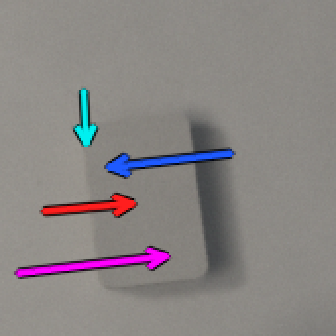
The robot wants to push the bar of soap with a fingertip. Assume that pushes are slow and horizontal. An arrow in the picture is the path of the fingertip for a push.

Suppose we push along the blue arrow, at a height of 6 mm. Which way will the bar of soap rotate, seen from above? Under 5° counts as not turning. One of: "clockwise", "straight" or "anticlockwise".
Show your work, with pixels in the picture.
The push goes from (230, 153) to (110, 167).
In the picture, it goes mostly left.
The center of mass is at (143, 202).
The push's line passes above the center of mass.
Pushing left, above the center of mass, turns it counterclockwise.
Answer: anticlockwise
